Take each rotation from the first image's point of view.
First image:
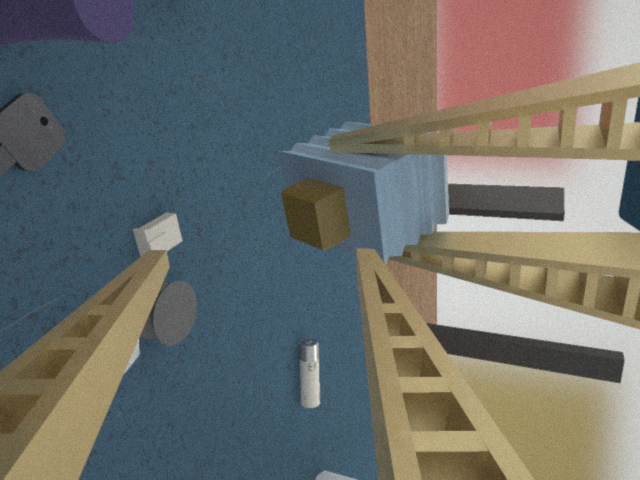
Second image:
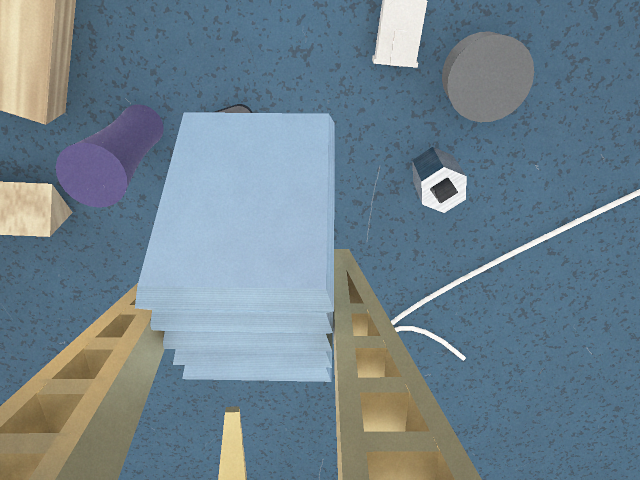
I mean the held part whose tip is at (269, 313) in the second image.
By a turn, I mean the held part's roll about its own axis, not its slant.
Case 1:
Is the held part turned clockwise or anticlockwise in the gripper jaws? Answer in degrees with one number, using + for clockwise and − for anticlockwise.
-1
